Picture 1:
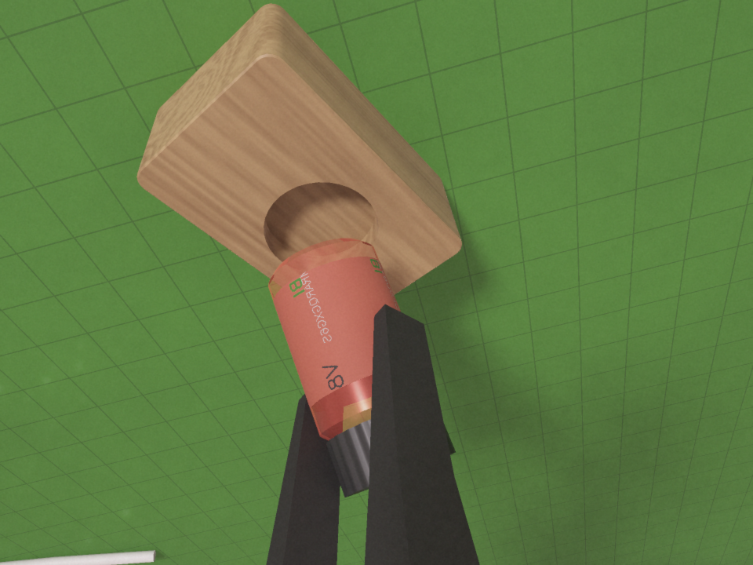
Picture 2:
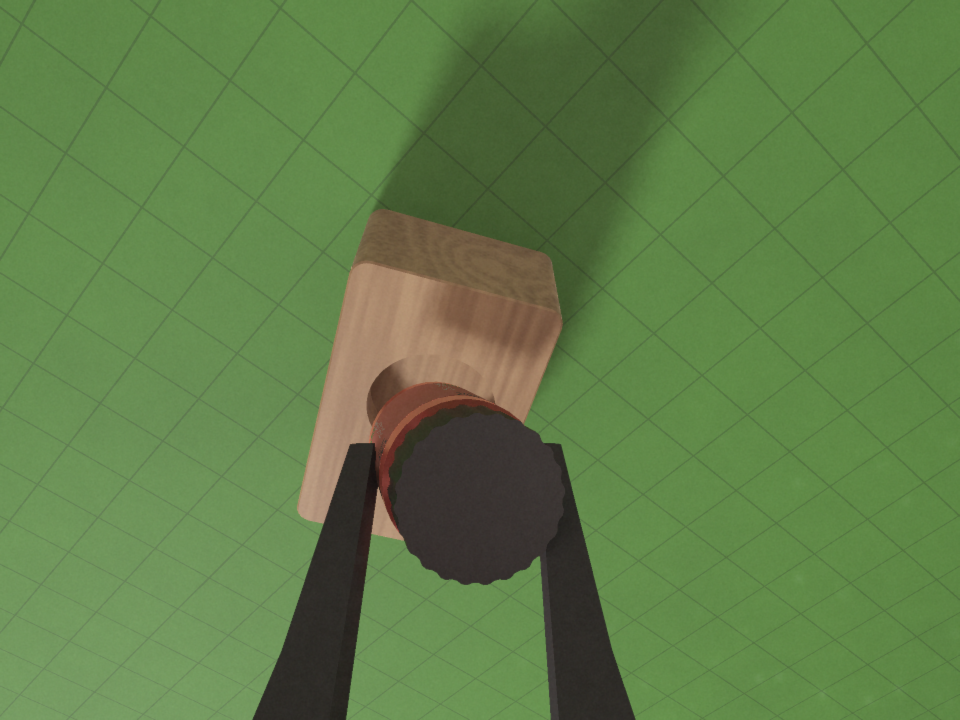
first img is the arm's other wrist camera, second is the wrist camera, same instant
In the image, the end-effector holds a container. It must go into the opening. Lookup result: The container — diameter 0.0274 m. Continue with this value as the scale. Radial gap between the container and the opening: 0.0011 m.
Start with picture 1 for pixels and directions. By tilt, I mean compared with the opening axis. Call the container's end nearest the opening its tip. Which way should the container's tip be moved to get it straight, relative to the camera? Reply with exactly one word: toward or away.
away
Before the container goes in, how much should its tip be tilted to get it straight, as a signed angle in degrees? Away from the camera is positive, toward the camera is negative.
+26°
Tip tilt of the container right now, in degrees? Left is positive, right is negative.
+16°
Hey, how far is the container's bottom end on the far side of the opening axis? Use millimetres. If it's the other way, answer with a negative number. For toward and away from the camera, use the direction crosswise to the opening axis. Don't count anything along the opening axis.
0
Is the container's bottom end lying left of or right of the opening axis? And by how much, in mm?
left, 1 mm
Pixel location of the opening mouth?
x=321, y=230
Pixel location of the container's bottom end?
x=320, y=263
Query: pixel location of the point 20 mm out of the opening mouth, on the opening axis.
x=325, y=282
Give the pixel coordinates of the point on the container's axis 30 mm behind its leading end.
x=363, y=376
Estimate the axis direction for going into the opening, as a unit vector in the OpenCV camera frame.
[-0.11, -0.68, 0.72]
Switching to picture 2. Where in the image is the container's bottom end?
x=432, y=444
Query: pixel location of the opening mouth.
x=431, y=409
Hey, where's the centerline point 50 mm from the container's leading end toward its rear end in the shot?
x=477, y=495
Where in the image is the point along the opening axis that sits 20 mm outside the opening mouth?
x=425, y=464
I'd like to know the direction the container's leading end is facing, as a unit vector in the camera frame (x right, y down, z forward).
[-0.20, -0.06, 0.98]
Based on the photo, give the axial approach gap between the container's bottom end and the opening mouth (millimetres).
12 mm
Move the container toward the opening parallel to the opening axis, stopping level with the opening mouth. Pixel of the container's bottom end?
x=435, y=411
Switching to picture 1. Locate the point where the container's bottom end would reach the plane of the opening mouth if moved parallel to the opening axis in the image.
x=318, y=232
